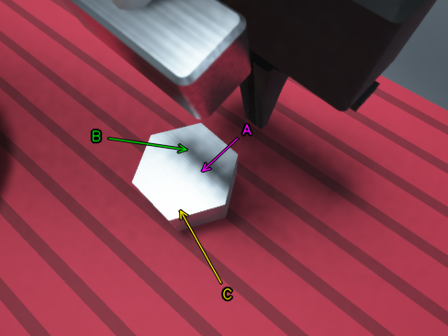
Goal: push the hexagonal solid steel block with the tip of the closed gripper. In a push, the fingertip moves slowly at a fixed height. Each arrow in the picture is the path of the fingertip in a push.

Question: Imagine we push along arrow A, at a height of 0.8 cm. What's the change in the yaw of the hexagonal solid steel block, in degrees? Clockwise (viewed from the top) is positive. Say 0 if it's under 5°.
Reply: 0
